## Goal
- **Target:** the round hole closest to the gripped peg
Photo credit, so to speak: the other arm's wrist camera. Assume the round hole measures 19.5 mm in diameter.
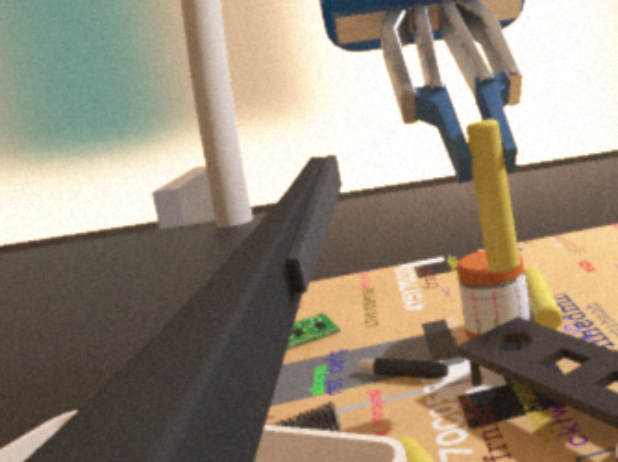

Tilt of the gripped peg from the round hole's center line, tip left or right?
Right
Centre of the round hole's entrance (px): [513, 341]
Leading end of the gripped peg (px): [504, 268]
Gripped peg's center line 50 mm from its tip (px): [488, 166]
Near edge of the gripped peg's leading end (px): [504, 272]
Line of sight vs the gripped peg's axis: 71°
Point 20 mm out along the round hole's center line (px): [508, 302]
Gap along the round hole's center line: 38 mm
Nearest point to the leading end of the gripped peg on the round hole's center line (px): [504, 267]
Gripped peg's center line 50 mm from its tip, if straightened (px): [491, 166]
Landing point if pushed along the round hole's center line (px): [513, 341]
